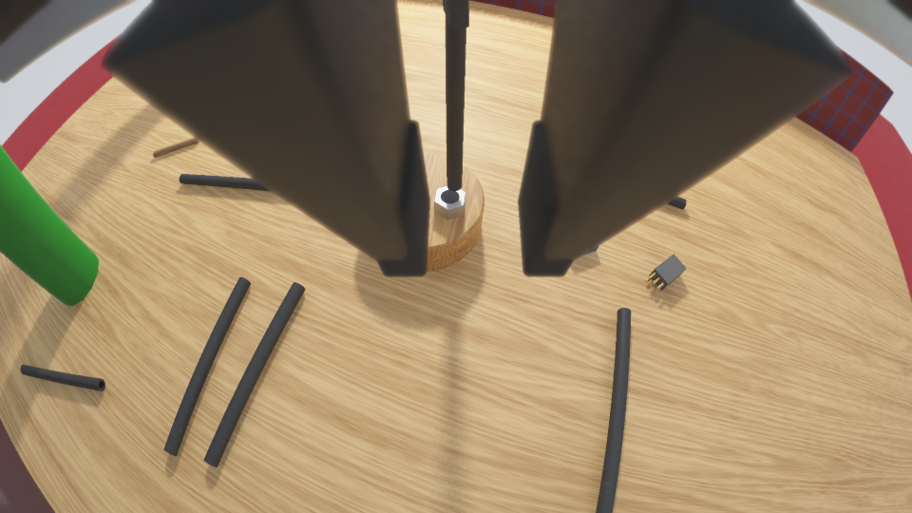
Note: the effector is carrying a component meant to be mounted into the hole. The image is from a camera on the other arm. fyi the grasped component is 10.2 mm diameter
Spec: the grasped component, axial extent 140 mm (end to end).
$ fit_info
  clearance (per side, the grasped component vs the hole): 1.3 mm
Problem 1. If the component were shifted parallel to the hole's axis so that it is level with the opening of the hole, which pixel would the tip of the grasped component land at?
(454, 192)

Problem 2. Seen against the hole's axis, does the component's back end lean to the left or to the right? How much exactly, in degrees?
1° left

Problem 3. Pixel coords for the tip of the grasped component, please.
(454, 185)

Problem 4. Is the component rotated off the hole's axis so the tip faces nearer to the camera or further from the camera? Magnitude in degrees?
0°

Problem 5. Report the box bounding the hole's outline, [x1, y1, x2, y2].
[440, 189, 459, 203]

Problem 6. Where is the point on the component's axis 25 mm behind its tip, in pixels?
(454, 158)

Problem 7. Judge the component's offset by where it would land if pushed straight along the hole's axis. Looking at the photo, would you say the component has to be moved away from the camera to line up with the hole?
No

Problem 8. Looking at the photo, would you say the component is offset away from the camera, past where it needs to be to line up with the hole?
Yes

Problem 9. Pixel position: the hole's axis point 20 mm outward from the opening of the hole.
(450, 176)

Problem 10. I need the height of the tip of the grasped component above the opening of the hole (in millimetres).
6.5

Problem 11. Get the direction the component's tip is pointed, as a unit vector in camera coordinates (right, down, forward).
[-0.02, 0.55, 0.83]
